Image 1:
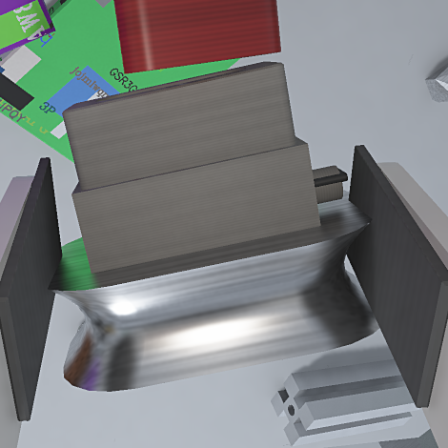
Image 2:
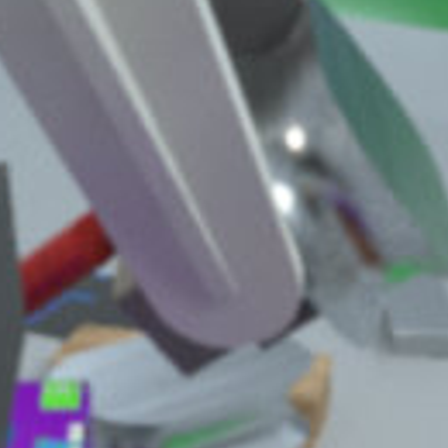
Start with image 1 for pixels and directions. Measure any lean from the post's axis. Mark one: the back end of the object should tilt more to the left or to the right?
left
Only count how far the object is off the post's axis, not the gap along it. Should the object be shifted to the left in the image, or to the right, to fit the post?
It should be shifted to the right.
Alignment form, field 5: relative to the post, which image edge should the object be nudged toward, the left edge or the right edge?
Right edge
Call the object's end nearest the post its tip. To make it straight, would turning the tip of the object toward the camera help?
No
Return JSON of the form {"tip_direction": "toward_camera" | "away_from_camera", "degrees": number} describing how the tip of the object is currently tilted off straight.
{"tip_direction": "toward_camera", "degrees": 2}
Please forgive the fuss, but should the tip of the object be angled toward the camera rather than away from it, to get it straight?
No
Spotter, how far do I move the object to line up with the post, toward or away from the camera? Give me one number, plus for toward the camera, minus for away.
+9 mm
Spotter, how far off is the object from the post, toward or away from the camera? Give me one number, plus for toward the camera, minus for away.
-9 mm
